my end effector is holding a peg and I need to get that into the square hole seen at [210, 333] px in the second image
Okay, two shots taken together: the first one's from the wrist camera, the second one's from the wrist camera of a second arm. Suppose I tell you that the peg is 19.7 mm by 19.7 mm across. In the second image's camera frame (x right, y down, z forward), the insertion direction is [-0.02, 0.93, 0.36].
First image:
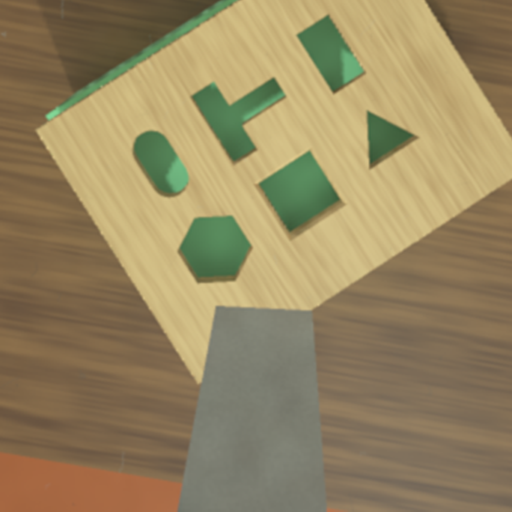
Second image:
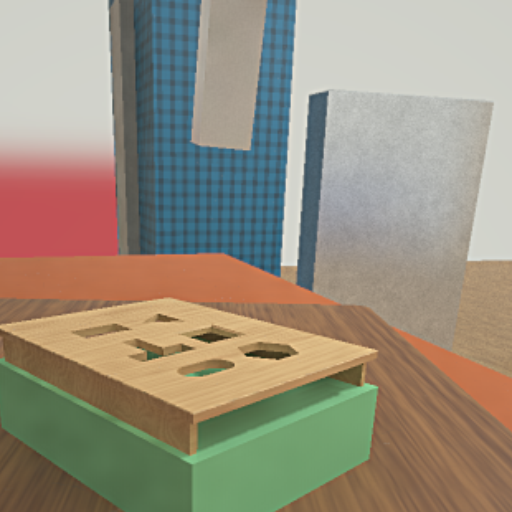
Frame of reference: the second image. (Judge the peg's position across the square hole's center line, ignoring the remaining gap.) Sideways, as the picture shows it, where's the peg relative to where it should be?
Too far right
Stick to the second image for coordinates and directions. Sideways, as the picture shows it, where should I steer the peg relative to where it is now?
Further left
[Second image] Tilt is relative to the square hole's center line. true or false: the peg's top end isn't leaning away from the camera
true
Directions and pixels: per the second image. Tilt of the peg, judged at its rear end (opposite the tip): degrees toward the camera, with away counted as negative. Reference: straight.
5°
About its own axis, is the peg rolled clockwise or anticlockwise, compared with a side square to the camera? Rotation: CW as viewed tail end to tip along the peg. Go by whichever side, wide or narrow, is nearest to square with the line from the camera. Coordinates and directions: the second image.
Anticlockwise
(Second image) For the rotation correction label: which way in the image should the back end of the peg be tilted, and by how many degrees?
Left, 4°
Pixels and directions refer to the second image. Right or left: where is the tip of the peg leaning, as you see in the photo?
left
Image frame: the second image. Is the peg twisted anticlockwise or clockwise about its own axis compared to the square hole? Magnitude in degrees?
Clockwise, 32°
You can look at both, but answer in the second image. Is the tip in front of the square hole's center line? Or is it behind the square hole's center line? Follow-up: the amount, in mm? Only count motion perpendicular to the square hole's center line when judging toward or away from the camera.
In front, 17.9 mm
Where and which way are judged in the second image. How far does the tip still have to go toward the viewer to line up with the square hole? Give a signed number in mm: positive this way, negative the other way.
-17.9
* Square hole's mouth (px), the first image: (300, 194)
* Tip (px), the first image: (263, 354)
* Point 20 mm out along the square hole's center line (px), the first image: (308, 220)
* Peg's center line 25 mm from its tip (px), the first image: (257, 476)
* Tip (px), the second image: (219, 146)
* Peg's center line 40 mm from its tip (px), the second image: (230, 27)
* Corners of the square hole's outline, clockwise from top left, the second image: (176, 332), (211, 324), (243, 334), (209, 342)
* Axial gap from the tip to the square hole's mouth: 80.5 mm
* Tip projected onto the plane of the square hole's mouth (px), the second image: (215, 344)
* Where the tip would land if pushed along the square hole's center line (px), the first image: (250, 191)
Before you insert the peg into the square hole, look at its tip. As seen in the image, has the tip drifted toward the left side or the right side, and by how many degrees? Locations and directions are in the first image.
The right side, 6 degrees
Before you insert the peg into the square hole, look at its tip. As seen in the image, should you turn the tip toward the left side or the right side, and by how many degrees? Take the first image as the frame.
The left side, 6 degrees
